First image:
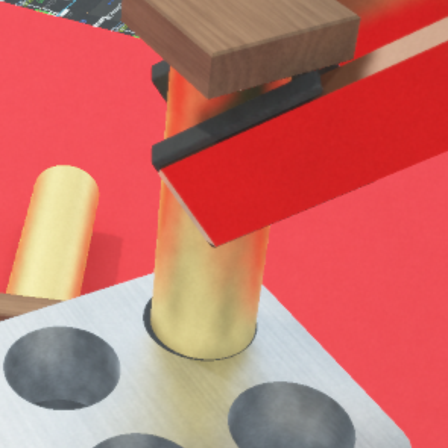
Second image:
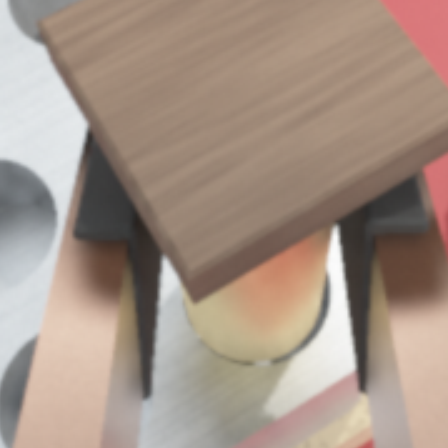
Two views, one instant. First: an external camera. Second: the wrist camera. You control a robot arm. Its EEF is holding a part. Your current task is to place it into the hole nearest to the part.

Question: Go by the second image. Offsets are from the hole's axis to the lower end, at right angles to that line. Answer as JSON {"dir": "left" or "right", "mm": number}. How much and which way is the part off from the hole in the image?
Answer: {"dir": "left", "mm": 0.8}
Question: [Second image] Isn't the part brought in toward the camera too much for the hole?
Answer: Yes
